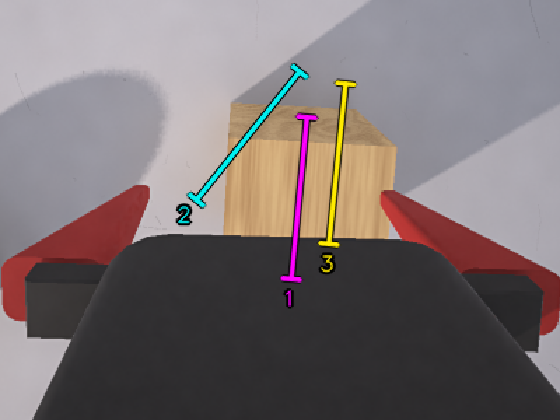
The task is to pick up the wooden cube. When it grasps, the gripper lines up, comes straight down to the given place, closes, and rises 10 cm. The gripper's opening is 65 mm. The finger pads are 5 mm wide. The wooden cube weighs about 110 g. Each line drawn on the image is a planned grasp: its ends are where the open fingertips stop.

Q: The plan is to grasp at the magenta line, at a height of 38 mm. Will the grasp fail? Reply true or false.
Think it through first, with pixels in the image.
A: Open fingertips: (291, 279) and (306, 117)
Way in: clear.
The fingers overlap it by 19 mm from their tips.
Width at the pads: 56 mm
Once gripped, the pads press on it head-on.
Weight: about 110 g
Center of mass: (296, 190), 2 mm horizontally from the middle of where it's gripped
The pads can hold that.
Answer: false
